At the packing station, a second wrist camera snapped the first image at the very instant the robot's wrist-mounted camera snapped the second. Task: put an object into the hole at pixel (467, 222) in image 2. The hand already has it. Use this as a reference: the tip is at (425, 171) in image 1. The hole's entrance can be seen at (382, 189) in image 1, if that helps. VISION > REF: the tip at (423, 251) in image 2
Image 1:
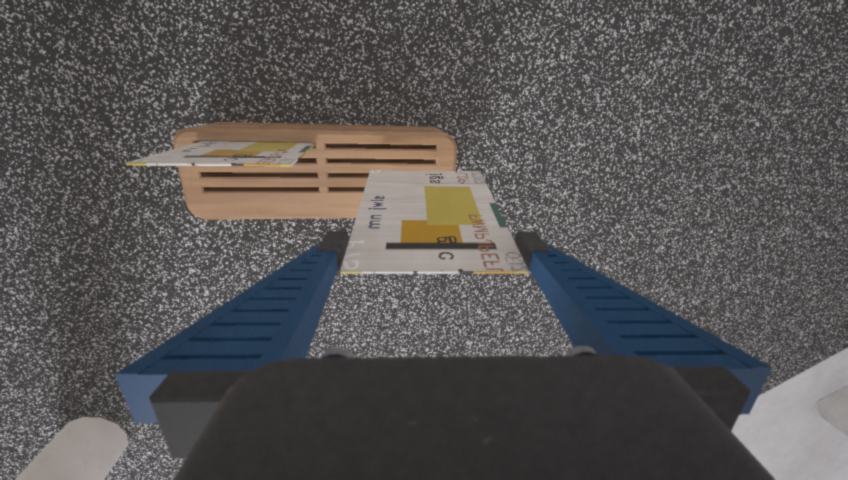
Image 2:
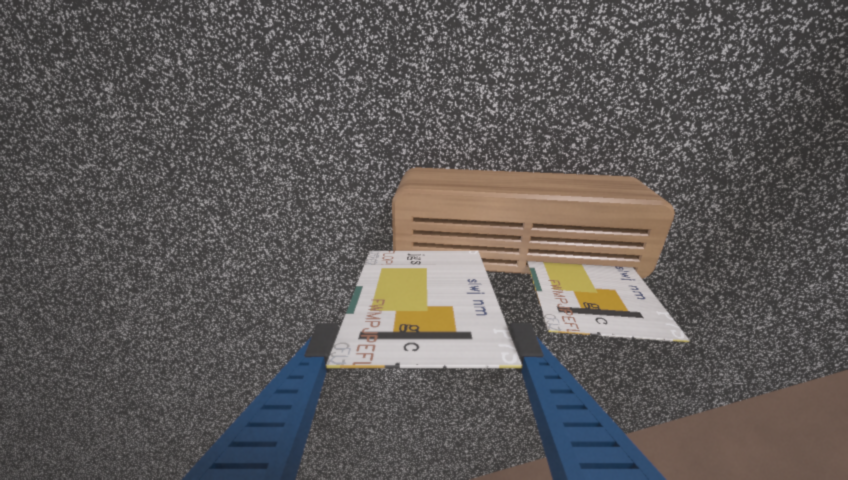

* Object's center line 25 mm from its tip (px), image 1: (427, 190)
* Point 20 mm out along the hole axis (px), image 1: (383, 199)
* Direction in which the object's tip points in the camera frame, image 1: [-0.03, -0.50, 0.86]
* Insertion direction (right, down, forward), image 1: [-0.12, -0.38, 0.92]
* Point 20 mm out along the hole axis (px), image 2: (467, 241)
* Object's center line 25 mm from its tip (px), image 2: (423, 272)
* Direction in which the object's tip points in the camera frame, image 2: [0.00, -0.34, 0.94]
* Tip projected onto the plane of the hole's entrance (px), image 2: (425, 241)
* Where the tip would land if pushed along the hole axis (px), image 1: (422, 167)
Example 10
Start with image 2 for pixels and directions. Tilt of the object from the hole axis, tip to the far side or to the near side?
Far side
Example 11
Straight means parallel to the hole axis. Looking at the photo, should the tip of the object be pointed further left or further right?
It should be pointed further right.
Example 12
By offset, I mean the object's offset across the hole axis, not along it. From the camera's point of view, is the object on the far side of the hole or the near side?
The far side
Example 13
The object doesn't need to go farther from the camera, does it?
No, it doesn't.
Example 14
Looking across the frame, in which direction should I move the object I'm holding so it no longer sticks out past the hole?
To the right.
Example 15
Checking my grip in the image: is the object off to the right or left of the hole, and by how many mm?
Left, 20.5 mm
